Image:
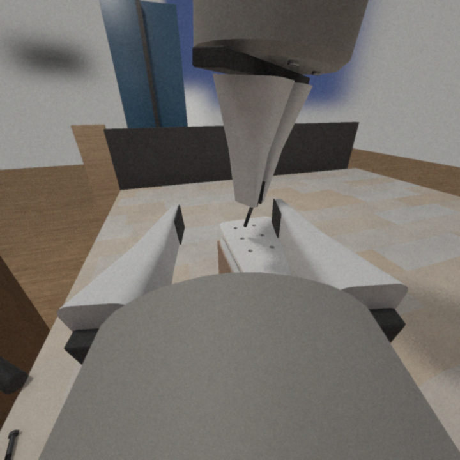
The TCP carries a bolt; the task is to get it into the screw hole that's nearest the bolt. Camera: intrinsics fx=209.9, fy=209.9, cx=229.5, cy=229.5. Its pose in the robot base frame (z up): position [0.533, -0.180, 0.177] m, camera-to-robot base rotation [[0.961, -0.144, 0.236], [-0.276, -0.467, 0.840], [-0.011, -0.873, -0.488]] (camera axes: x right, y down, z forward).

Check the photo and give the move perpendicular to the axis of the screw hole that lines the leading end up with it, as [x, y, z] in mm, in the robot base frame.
[-1.5, 1.3, 0.0]
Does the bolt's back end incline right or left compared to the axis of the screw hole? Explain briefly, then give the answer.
Leading end at x=245, y=226
10 mm back along its center line: x=248, y=216
If it were straight, that would be at x=245, y=214
The difference has a component of 3.0 px right
At about 1.32 px/mm, that's 3.0 / 1.32 = 2.3 mm
Its back end leans asin(2.3 / 10) = 13° that way, so its leading end points left
So: right
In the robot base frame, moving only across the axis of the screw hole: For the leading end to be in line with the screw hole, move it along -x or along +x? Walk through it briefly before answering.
Move right ≈ -1.8 mm, along [0.94, -0.34, 0.00]
Move to the far side ≈ 0.7 mm, along [0.34, 0.94, 0.00]
x: -1.8 × 0.94 + 0.7 × 0.34 = -1.5 mm
So: -x
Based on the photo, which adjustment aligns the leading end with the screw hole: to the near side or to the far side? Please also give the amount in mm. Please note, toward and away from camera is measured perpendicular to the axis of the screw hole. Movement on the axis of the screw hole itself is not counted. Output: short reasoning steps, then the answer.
Leading end at x=245, y=226, screw hole at x=242, y=238
Gap along the axis ≈ 11.9 mm
Pushed straight in, it lands at x=244, y=239
Its miss has a component of 0.5 px to the near side
Scale that way ≈ 0.64 px/mm
Offset = 0.5 / 0.64 = 0.8 mm
So: 0.8 mm to the far side
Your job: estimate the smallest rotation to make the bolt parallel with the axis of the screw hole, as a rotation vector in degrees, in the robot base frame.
[-19, -7, 0]
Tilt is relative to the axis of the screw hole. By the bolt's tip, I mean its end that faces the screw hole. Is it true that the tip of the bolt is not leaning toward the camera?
Yes
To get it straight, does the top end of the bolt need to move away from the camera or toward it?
Away
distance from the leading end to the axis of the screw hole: 2.0 mm
